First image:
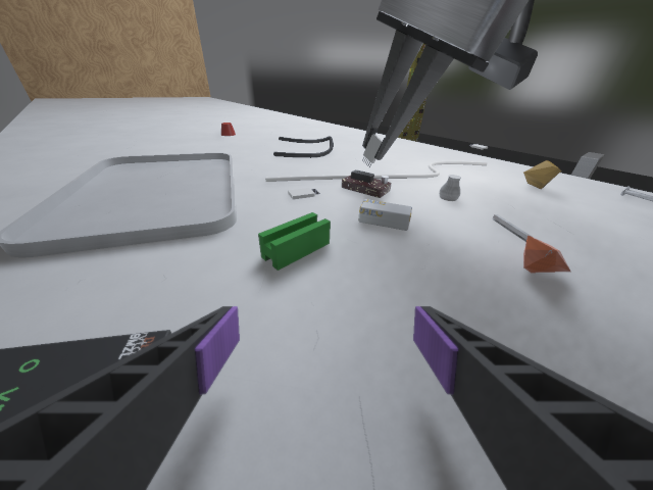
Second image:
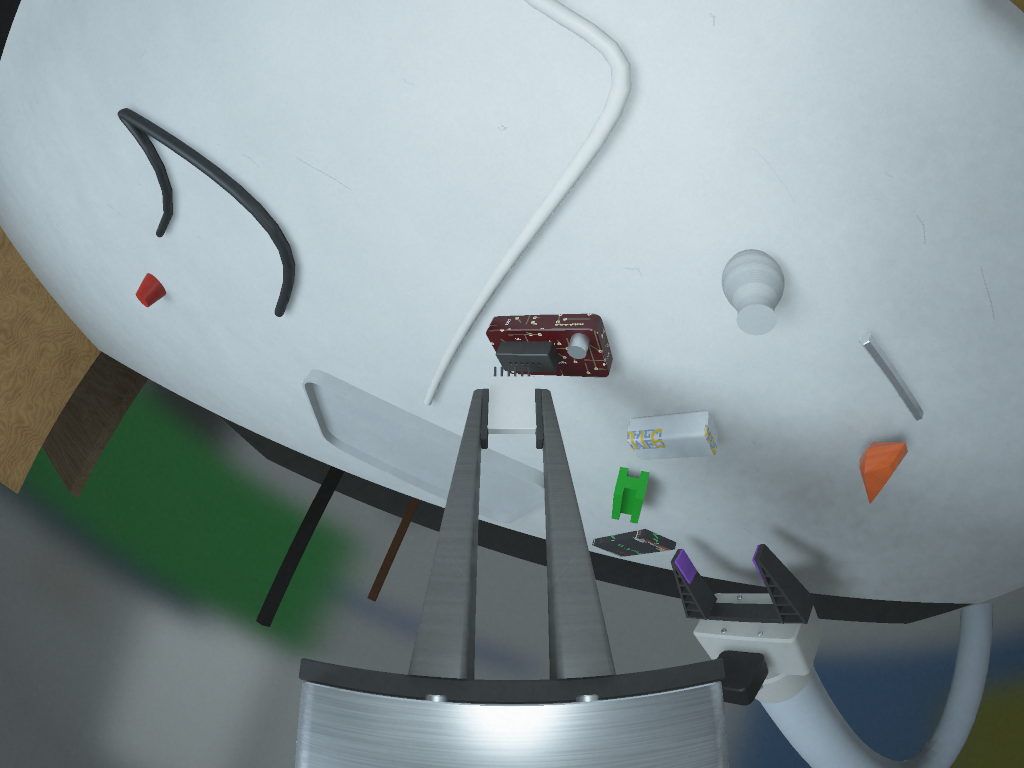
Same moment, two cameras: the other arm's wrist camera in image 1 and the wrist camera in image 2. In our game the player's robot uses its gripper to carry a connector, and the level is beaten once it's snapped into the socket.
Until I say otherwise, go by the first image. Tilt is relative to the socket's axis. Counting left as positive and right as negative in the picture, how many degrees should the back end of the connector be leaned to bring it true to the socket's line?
18.6°
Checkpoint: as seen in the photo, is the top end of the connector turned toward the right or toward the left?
right
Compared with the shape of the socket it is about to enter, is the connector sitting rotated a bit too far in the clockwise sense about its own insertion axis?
Yes
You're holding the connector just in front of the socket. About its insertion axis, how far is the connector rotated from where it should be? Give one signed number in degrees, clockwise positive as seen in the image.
+20.3°
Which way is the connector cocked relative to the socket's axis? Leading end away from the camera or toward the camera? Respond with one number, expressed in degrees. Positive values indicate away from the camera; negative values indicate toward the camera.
+8.6
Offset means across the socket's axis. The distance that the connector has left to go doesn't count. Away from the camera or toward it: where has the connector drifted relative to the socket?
Away from it
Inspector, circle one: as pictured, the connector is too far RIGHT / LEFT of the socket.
Right
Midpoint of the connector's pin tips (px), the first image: (365, 164)
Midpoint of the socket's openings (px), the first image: (362, 172)
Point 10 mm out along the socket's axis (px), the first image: (363, 163)
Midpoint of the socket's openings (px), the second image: (524, 363)
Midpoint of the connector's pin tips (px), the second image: (511, 367)
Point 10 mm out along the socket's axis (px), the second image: (516, 383)
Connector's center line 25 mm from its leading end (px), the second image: (511, 419)
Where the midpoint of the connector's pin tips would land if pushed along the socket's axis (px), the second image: (518, 352)
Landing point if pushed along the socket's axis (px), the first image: (365, 171)
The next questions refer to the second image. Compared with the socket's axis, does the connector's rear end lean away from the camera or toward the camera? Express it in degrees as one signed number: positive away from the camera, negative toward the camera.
-12.1
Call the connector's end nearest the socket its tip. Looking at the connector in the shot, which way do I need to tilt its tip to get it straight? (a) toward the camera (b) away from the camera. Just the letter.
a
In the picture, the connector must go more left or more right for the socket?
More right
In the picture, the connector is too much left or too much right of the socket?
Too much left
